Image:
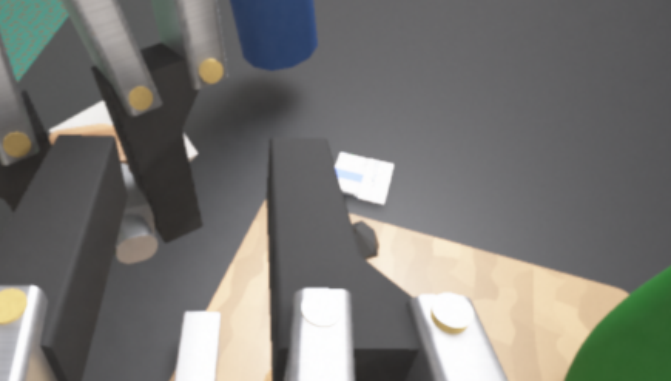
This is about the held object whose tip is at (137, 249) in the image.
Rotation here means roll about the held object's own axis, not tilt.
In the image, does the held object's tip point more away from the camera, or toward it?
toward

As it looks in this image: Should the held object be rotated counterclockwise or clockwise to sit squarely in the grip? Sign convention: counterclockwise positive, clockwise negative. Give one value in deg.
13

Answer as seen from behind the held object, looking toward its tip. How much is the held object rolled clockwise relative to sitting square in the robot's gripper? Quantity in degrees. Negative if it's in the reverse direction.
-13
